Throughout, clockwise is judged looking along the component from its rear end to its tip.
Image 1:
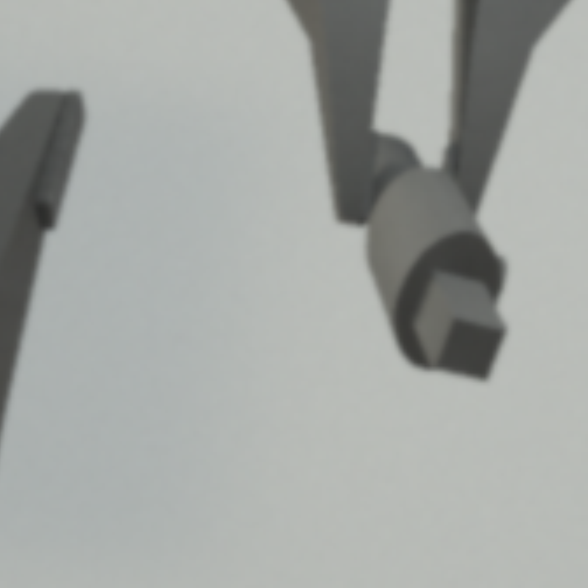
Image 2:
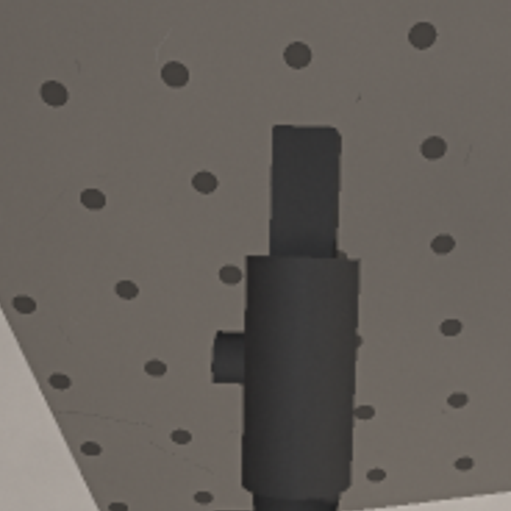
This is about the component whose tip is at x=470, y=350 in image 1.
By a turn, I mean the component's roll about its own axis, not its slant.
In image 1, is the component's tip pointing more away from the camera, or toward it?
Toward

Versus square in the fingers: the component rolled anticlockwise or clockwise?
Anticlockwise
